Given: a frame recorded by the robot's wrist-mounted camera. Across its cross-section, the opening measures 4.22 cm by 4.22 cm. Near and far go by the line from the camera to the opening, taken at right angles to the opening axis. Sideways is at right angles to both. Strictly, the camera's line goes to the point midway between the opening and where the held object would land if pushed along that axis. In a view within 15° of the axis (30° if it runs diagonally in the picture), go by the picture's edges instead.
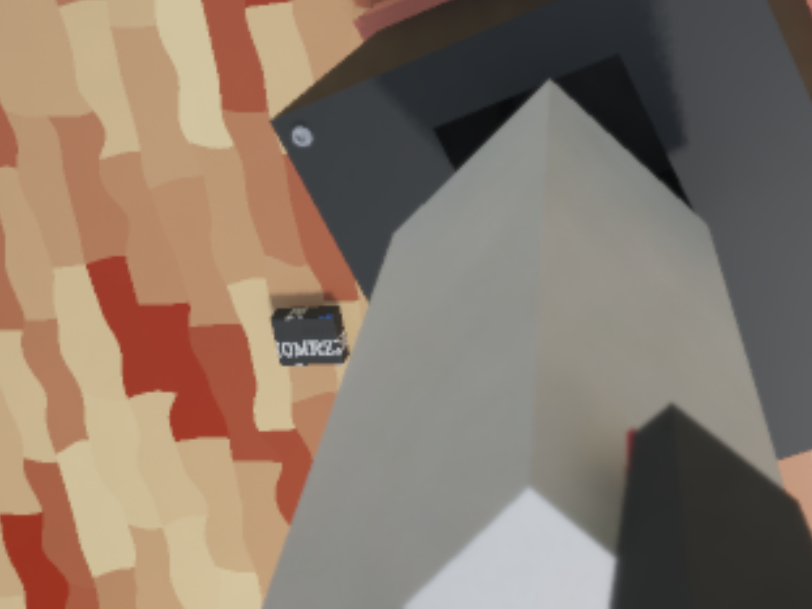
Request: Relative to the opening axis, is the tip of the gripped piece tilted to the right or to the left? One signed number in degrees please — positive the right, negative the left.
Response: -9
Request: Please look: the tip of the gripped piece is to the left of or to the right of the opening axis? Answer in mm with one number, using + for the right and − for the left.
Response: +0.9
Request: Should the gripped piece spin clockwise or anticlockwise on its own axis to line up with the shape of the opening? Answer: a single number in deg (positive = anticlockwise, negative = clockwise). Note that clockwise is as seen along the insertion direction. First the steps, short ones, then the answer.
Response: Across its tip, its midline runs from (470, 157) to (630, 300)
Matched to the opening, that would run from (503, 134) to (599, 321)
So it's rolled about 20° anticlockwise
Final answer: -20
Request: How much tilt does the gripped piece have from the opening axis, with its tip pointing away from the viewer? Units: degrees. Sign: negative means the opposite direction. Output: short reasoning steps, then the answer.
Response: Tip at (552, 230)
50 mm back along its center line: (548, 368)
If it were straight, that would be at (480, 385)
The difference has a component of 39.5 px toward the viewer
At about 5.89 px/mm, that's 39.5 / 5.89 = 6.7 mm
Its rear end leans asin(6.7 / 50) = 8° that way, so its tip points away from the viewer
Final answer: +8
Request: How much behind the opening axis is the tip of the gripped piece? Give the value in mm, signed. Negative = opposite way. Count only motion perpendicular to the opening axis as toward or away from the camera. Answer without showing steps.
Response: +0.7
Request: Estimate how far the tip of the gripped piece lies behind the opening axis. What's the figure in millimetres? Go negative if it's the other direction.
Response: +0.7
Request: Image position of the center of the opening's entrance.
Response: (569, 182)
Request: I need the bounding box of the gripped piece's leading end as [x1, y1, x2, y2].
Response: [393, 78, 707, 373]
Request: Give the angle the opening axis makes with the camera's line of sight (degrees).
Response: 27°
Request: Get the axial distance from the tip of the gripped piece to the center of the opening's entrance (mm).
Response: 18.9 mm
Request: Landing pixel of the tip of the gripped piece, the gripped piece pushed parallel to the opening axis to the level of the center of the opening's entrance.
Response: (571, 187)
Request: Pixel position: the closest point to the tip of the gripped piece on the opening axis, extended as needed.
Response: (549, 224)
